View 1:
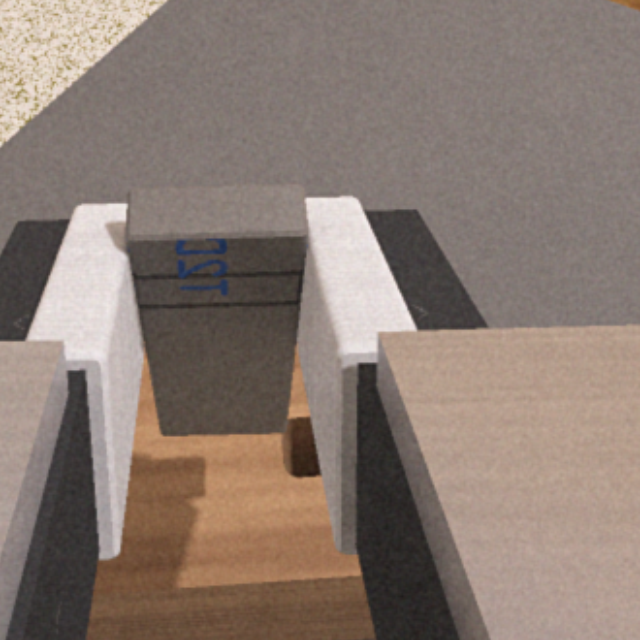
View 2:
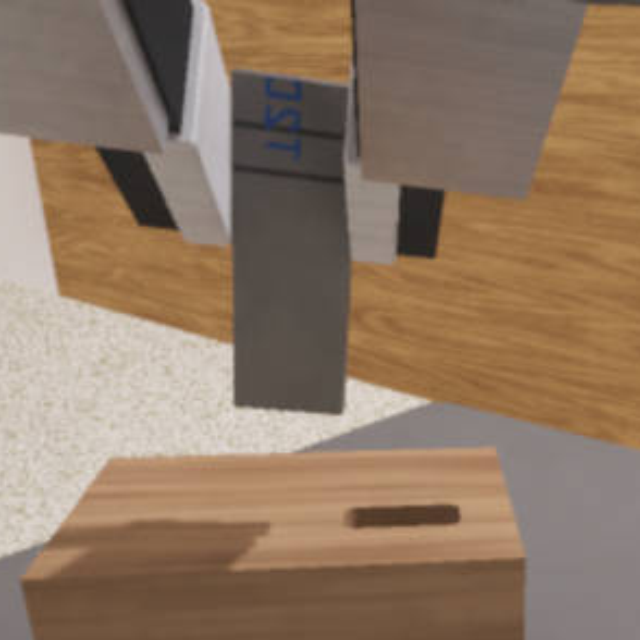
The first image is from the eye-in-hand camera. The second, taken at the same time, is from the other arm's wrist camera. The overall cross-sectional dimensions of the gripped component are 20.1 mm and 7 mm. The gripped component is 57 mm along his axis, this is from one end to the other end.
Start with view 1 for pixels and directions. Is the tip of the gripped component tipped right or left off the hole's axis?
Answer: left
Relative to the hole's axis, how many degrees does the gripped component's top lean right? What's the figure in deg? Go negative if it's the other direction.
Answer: 6
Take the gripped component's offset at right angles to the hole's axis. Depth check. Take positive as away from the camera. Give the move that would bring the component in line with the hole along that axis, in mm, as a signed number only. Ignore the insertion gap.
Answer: +2
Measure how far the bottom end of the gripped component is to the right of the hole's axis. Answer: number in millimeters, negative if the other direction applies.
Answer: -20
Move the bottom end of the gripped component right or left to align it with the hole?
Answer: right
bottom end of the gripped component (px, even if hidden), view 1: [222, 413]
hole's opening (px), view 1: [347, 442]
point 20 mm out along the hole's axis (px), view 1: [346, 398]
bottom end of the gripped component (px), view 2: [290, 406]
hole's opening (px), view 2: [402, 515]
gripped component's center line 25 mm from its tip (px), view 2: [293, 274]
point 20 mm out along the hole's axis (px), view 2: [398, 424]
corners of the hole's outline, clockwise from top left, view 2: [344, 507], [458, 503], [461, 524], [342, 529]
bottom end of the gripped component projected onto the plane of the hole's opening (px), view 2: [301, 525]
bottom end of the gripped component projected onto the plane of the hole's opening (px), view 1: [238, 467]
